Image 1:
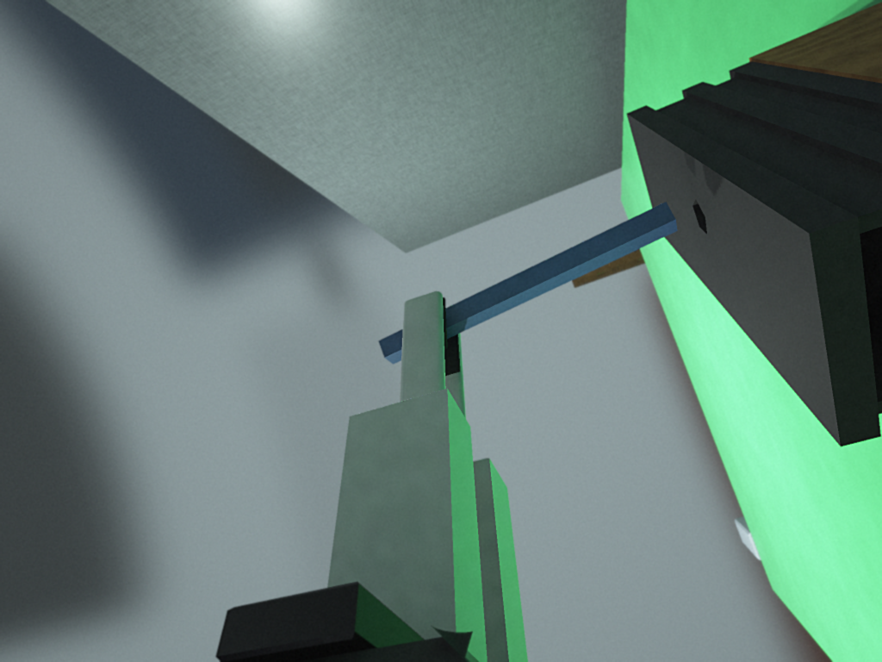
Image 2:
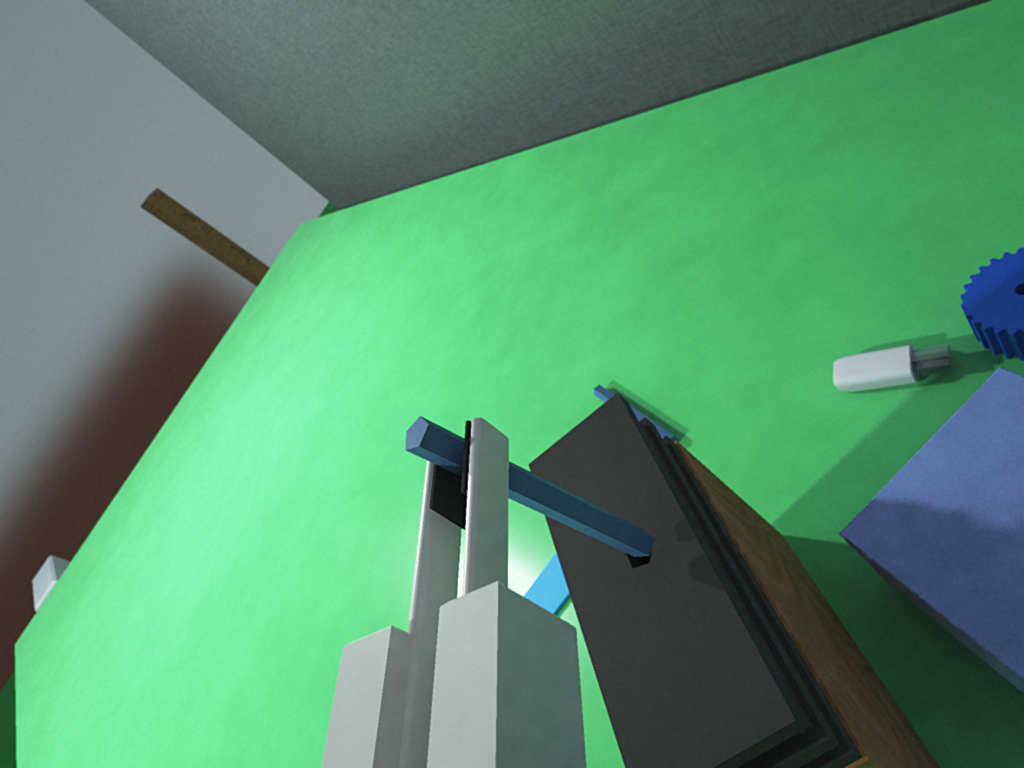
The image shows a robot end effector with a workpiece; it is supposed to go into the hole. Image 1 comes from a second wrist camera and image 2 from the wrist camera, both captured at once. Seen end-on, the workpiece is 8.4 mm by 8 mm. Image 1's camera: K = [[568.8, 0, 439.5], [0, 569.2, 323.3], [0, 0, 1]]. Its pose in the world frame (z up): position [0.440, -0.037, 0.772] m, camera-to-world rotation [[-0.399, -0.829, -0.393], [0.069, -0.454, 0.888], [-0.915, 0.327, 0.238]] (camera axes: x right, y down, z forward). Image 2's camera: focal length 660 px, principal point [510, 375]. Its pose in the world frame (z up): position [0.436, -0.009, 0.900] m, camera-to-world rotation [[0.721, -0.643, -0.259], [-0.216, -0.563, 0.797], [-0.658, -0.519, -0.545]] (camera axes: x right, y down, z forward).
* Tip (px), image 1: [670, 215]
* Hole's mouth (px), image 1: [700, 216]
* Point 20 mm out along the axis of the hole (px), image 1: [624, 244]
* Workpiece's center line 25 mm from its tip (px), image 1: [578, 258]
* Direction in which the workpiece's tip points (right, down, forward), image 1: [0.88, -0.42, -0.23]
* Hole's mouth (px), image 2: [639, 553]
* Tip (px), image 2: [642, 544]
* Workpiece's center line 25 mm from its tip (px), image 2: [587, 517]
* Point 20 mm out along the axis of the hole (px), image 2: [601, 527]
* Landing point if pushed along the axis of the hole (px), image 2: [656, 553]
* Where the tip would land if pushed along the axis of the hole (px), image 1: [700, 203]
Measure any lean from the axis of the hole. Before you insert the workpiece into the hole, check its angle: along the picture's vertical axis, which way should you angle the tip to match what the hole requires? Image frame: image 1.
Down
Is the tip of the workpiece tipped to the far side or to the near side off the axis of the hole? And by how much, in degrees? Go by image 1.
Far side, 1°
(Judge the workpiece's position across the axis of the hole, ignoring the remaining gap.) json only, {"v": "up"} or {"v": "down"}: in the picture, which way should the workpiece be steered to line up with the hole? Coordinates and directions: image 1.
{"v": "down"}
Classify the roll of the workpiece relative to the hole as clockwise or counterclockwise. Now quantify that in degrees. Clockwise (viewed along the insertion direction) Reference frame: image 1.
Clockwise, 14°
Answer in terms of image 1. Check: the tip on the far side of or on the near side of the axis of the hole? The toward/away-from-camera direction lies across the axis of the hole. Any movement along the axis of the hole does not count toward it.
Near side
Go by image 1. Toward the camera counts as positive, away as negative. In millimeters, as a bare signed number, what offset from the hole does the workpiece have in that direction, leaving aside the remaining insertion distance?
5.4
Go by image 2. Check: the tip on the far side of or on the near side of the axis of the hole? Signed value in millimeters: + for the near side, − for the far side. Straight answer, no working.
5.5
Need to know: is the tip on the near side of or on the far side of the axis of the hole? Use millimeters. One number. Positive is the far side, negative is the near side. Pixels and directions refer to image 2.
-5.5
